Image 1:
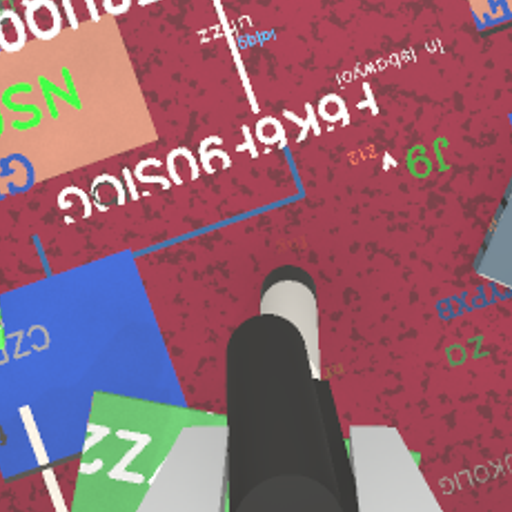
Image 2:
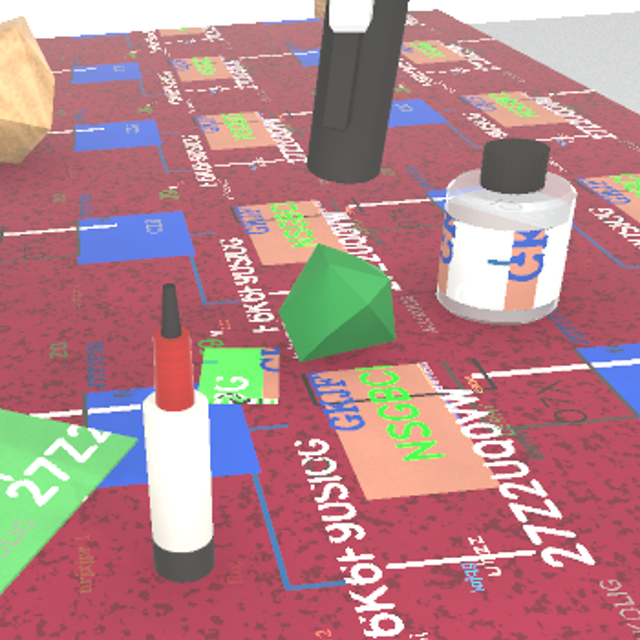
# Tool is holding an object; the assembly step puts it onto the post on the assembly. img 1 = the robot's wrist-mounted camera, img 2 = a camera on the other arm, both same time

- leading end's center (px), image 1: (266, 355)
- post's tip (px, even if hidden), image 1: (287, 464)
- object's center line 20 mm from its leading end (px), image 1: (273, 413)
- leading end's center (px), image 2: (343, 168)
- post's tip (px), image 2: (168, 285)
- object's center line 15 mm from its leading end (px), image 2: (355, 84)
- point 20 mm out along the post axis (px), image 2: (163, 186)
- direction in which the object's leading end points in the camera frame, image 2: [-0.03, 0.78, 0.62]
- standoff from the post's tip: 23 mm
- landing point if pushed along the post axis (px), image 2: (337, 288)
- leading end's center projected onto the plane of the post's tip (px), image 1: (269, 290)
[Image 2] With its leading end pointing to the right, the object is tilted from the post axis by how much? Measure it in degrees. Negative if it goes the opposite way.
-5
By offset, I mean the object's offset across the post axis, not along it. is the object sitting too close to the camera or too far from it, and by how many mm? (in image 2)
too close to the camera, 3 mm
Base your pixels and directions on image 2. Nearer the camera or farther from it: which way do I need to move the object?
Farther from it.
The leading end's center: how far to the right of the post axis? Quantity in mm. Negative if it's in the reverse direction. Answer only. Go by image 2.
33
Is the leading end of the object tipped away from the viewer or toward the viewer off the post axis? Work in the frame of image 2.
away
